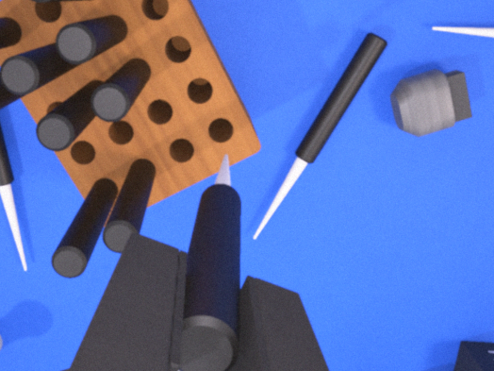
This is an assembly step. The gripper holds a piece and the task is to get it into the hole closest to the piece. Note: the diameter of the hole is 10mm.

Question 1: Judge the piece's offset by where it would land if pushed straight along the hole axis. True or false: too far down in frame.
True
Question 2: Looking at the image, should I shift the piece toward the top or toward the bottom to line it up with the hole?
Shift it toward the top of the image.
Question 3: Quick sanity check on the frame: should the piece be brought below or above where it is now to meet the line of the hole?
Above
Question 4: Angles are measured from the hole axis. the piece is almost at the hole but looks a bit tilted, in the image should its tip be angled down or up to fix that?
its tip should be angled up.
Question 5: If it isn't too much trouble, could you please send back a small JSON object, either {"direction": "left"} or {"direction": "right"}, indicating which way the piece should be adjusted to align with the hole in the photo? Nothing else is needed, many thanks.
{"direction": "left"}
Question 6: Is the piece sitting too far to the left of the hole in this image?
No
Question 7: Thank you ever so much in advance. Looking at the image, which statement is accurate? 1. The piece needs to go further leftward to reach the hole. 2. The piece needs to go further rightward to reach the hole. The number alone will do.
1
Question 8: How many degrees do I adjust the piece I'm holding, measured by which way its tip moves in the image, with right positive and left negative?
-4°
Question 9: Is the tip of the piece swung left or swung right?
It's swung right.
